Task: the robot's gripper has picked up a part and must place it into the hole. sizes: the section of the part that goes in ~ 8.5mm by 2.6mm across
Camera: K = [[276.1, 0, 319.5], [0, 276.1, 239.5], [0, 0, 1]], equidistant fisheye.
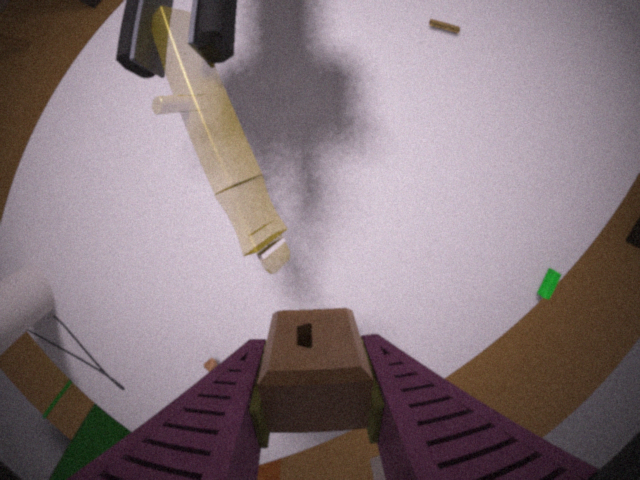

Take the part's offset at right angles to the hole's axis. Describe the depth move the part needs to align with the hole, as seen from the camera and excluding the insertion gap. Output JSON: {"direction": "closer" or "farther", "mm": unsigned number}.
{"direction": "closer", "mm": 8.7}

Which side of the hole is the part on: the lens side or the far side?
the far side

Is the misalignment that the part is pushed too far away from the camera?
Yes

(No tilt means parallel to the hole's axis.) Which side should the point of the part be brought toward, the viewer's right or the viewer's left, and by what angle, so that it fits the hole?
The viewer's left, 21.5°

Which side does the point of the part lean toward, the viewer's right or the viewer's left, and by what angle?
The viewer's right, 21.5°

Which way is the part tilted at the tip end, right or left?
Right

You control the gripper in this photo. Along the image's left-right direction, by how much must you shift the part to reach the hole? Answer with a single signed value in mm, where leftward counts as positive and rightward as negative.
-4.0 mm

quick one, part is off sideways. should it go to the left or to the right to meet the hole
to the right

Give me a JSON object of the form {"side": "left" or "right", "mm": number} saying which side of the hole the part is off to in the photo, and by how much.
{"side": "left", "mm": 4.0}
